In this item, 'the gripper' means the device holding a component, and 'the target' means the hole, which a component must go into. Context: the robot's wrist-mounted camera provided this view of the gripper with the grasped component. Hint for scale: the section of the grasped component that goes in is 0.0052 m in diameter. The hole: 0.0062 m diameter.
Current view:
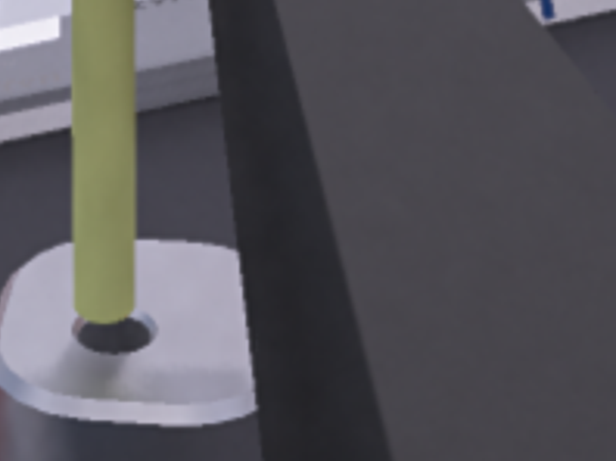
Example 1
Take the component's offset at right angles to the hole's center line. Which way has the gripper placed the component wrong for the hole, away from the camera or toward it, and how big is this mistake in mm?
Toward the camera, 1.6 mm.
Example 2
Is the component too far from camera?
No
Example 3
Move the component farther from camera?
Yes
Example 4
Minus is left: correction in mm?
0.9 mm
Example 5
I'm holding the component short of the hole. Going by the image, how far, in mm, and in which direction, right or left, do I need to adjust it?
0.9 mm, right
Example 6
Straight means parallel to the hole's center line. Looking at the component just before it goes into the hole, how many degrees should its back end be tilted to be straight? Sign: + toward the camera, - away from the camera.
+2°
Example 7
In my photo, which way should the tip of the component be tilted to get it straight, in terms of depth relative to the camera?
Away from the camera
